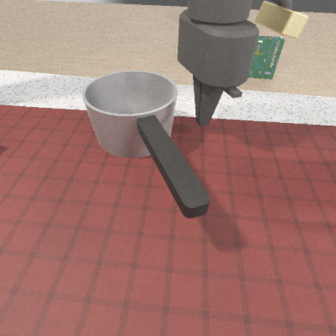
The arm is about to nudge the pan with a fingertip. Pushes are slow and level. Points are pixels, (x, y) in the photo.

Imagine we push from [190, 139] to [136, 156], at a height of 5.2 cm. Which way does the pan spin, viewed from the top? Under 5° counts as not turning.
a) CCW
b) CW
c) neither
b
